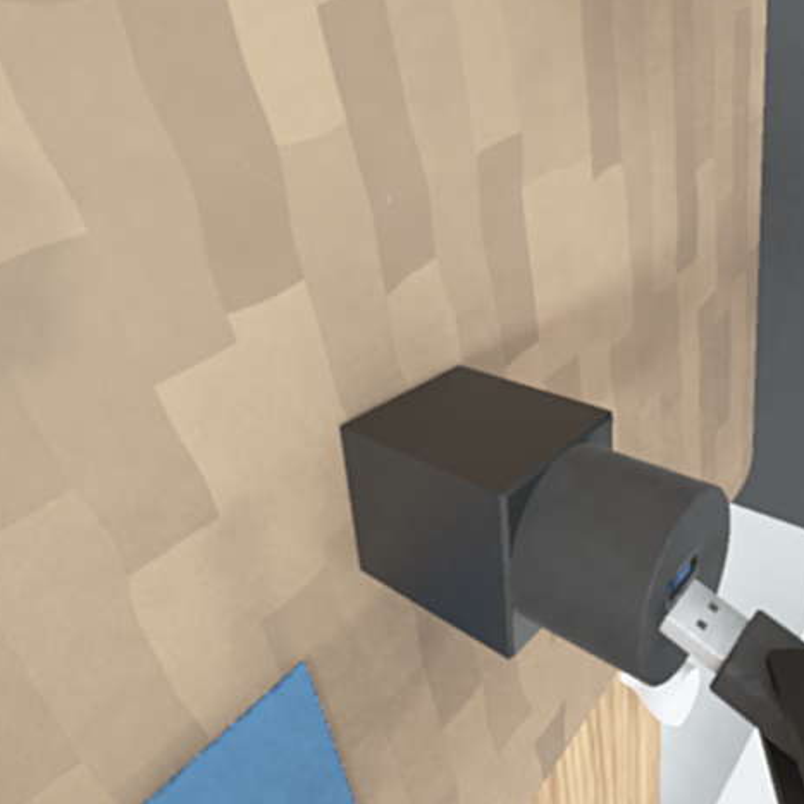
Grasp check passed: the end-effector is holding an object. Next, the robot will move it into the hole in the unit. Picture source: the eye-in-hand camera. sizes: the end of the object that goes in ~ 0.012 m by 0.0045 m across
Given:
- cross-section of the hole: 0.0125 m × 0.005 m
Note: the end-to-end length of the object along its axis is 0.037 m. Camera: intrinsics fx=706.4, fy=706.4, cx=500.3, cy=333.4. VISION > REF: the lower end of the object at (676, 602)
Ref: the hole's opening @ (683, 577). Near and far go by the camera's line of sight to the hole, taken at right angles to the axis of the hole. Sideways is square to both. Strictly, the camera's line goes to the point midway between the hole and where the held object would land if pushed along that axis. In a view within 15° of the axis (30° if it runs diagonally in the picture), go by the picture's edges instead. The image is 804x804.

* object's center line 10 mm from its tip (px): (723, 639)
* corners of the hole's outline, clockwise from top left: (697, 550), (696, 570), (668, 606), (669, 585)
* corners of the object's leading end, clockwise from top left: (694, 577), (685, 591), (657, 629), (666, 614)
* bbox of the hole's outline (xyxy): [668, 550, 697, 606]
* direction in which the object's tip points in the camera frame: [-0.75, -0.50, 0.43]
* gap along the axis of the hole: 0.002 m
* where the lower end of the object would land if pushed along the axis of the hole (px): (667, 598)
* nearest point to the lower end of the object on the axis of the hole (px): (692, 581)

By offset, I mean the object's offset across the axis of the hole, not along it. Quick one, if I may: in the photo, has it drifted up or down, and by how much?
Down, 5 mm

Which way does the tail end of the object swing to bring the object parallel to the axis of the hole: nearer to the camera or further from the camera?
nearer

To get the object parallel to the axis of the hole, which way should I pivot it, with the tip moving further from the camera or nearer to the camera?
further

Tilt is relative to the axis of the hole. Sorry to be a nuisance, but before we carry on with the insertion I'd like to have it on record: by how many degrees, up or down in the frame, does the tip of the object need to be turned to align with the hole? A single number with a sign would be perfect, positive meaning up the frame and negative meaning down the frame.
-14°

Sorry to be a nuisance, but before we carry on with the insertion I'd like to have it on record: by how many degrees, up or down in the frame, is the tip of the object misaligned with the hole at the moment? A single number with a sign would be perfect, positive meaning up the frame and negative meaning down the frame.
+14°

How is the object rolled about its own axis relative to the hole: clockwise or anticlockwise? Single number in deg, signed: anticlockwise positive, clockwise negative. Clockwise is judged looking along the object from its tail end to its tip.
0

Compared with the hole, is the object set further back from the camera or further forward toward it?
Further forward

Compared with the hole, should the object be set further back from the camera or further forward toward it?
Further back
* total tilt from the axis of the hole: 20°
